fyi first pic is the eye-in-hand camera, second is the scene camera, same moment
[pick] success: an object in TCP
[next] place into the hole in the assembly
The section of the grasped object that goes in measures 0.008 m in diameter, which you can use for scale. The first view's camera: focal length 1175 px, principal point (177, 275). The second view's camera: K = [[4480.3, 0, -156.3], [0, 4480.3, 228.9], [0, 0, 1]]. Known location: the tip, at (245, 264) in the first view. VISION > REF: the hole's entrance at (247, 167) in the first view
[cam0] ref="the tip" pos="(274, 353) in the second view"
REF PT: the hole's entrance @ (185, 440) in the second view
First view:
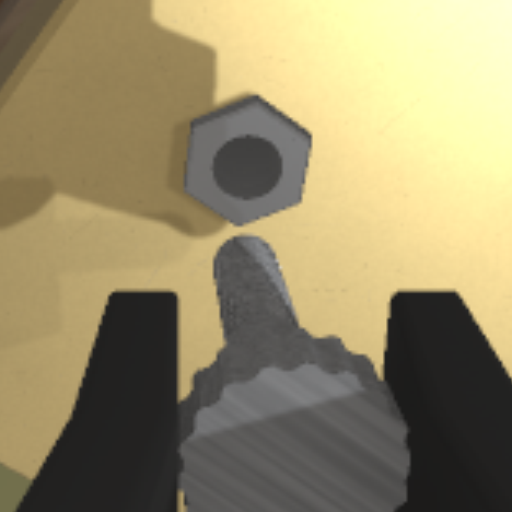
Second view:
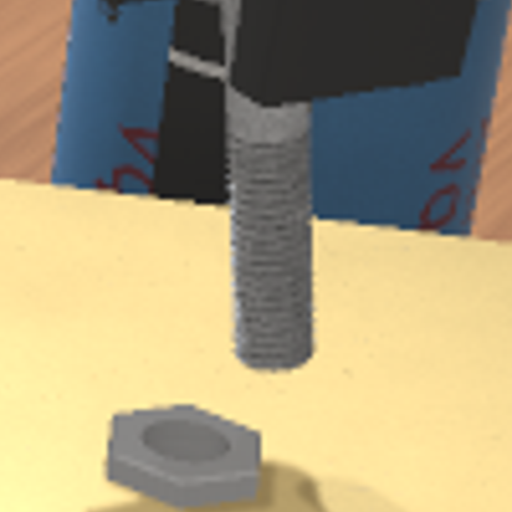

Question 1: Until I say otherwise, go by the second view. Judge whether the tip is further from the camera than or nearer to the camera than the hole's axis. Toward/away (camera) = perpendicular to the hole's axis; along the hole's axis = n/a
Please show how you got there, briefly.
The second view: tip at (274, 353), hole at (185, 440)
The first view: tip at (245, 264), hole at (247, 167)
Let g be the gap along the axis, d the offset away from the second view's camera, and s the offset to the right in the second view
s ≈ 7.3 mm
In the second view it looks 9.7 mm out along the axis: 0.89 g + 0.46 d = 9.7
In the first view it looks -1.7 mm across the axis (right is positive): 0.69 d - 0.73 s = -1.7
Solving: g = 8.2 mm, d = 5.3 mm
Answer: further

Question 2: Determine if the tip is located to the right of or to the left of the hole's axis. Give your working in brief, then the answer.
Tip at (274, 353), hole at (185, 440)
Gap along the axis ≈ 8.2 mm
Pushed straight in, it lands at (263, 427)
Its miss has a component of 75.0 px to the right
Scale that way ≈ 10.29 px/mm
Offset = 75.0 / 10.29 = 7.3 mm
Answer: right

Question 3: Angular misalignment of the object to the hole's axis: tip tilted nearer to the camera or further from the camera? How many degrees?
further, 5 degrees
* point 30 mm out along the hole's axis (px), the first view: (263, 293)
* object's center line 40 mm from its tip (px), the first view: (282, 416)
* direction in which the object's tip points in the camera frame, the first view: [-0.03, -0.34, 0.94]
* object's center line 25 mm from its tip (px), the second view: (268, 126)
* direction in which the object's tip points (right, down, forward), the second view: [0.07, 0.87, 0.48]
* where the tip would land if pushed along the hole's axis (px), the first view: (241, 232)

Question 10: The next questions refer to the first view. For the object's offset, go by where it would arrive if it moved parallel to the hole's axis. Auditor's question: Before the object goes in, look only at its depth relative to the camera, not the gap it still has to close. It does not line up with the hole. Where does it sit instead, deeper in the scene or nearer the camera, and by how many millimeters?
Deeper in the scene, 8.8 mm

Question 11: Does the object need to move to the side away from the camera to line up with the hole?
No
